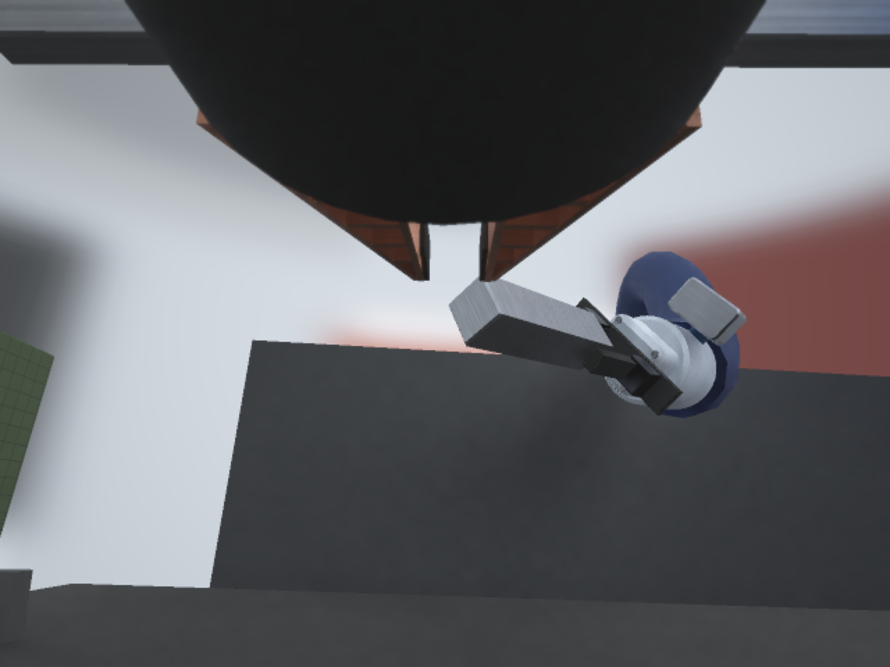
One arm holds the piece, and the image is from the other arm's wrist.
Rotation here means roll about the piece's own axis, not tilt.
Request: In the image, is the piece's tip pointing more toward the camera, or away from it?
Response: Toward

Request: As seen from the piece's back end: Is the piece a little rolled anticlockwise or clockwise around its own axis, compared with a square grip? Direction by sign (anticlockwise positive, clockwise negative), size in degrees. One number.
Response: +13

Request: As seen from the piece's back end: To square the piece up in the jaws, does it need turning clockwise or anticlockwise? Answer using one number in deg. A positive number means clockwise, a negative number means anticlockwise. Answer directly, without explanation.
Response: +13
